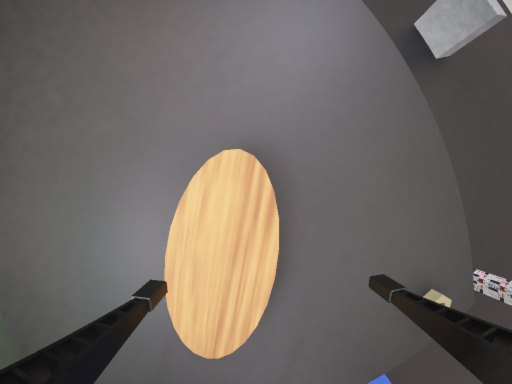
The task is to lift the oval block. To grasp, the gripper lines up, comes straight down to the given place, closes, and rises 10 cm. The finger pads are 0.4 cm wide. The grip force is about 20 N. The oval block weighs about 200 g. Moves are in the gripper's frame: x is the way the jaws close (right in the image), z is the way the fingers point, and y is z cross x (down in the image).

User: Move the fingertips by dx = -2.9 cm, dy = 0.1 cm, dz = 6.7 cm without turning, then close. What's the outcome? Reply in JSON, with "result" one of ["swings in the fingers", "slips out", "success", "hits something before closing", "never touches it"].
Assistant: {"result": "success"}

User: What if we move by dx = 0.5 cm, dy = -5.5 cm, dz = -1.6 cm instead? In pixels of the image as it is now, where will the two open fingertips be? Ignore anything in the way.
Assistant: (160, 181) and (398, 181)

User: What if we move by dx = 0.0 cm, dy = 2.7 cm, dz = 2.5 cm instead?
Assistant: (184, 309) and (347, 305)

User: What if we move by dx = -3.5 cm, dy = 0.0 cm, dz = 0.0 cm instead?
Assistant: (113, 279) and (308, 287)

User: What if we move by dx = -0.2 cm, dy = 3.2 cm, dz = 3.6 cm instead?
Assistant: (186, 308) and (339, 305)
